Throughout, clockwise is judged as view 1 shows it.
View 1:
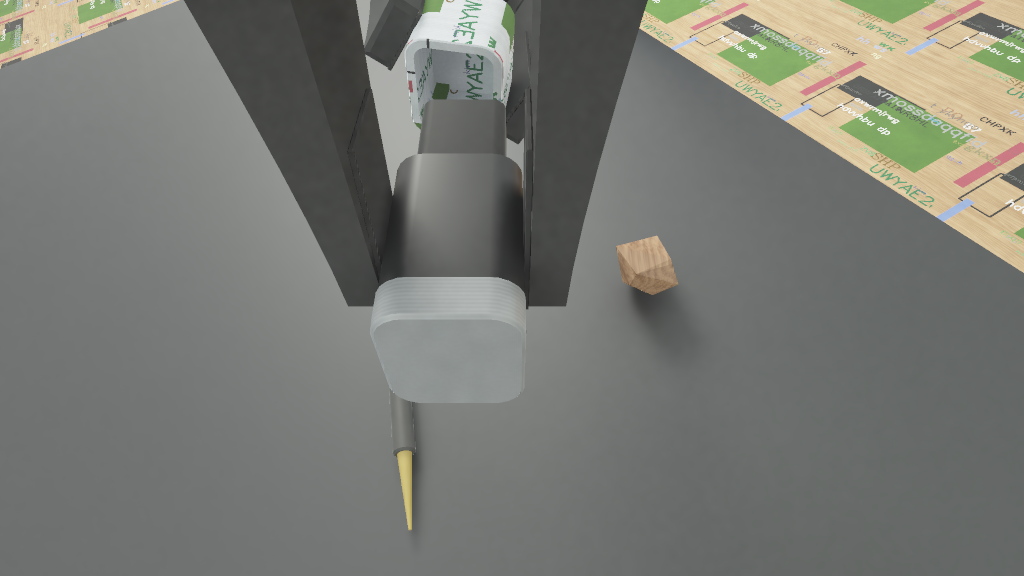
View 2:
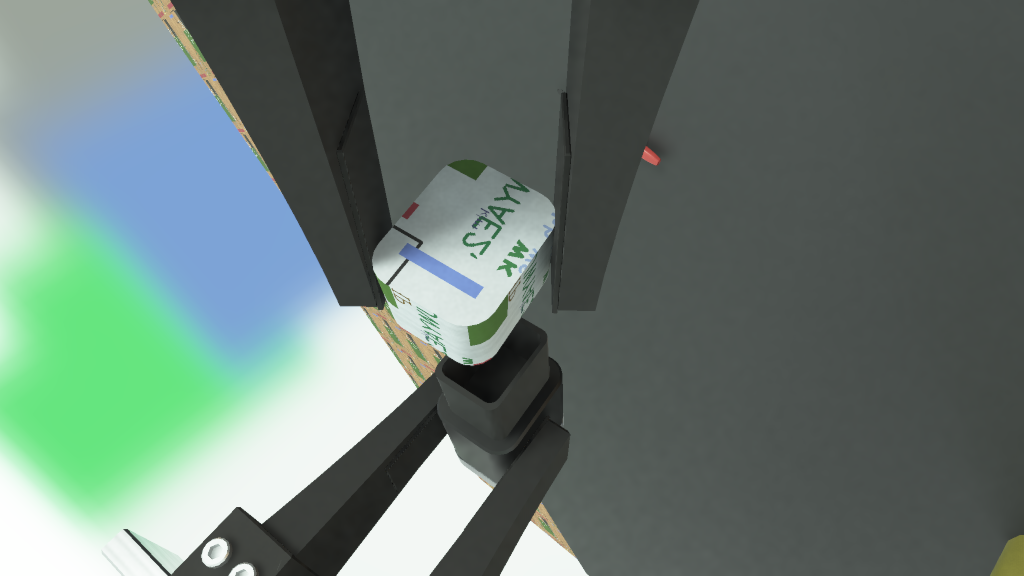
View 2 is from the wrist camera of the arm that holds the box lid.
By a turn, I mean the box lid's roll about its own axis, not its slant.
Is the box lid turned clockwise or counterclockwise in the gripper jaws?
Counterclockwise

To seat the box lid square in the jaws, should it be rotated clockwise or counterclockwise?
Clockwise
